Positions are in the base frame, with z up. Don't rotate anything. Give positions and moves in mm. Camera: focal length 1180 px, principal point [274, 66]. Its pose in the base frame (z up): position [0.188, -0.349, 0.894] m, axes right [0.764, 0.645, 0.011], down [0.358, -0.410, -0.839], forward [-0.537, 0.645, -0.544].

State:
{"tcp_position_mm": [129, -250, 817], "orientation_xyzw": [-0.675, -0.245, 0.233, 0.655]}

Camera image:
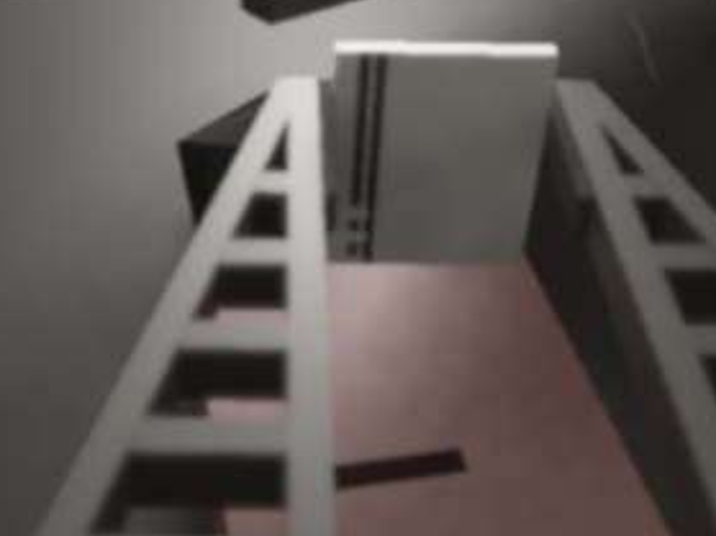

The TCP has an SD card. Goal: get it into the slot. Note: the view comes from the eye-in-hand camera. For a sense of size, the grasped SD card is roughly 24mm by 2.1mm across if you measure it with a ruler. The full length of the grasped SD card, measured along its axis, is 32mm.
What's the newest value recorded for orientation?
[-0.675, -0.245, 0.233, 0.655]
